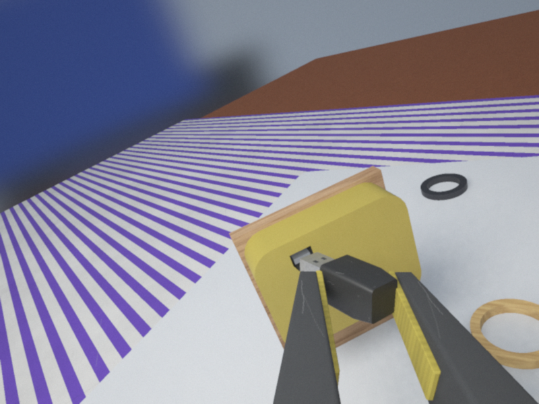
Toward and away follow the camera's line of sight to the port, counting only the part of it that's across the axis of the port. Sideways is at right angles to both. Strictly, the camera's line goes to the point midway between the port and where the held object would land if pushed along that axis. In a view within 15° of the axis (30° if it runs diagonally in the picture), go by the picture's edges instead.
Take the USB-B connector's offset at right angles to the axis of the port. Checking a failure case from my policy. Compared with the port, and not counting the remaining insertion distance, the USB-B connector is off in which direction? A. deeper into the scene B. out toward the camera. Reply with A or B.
B
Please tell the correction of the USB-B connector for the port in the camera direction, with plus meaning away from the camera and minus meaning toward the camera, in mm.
+2 mm
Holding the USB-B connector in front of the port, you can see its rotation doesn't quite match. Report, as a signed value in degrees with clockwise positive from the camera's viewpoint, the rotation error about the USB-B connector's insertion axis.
+20 degrees
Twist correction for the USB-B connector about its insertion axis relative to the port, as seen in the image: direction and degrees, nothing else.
counterclockwise 20°
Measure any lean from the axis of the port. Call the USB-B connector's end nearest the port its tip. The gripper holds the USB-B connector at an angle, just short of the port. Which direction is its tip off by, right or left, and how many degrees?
Left, 20 degrees
